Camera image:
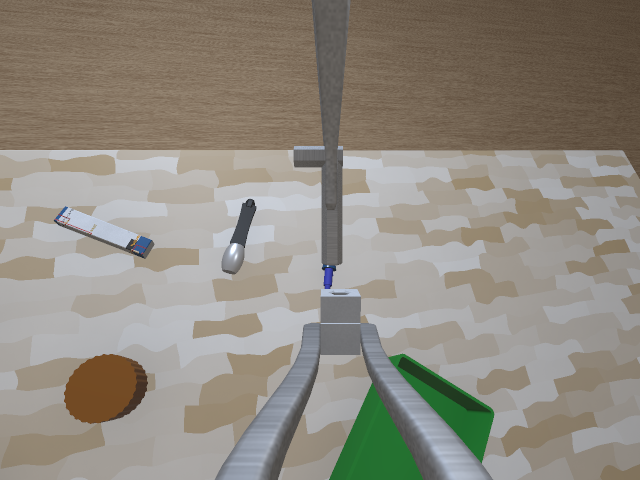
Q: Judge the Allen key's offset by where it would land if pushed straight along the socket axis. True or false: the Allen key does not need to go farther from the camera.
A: False

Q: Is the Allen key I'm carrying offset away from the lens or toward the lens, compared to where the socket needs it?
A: It's offset toward the lens.

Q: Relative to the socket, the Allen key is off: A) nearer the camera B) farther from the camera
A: A

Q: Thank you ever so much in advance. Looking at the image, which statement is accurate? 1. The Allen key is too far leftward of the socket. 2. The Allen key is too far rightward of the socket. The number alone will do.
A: 1

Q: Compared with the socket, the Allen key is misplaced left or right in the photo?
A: Left

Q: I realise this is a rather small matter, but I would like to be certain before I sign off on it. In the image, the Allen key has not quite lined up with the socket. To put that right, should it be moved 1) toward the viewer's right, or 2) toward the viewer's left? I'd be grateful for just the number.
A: 1
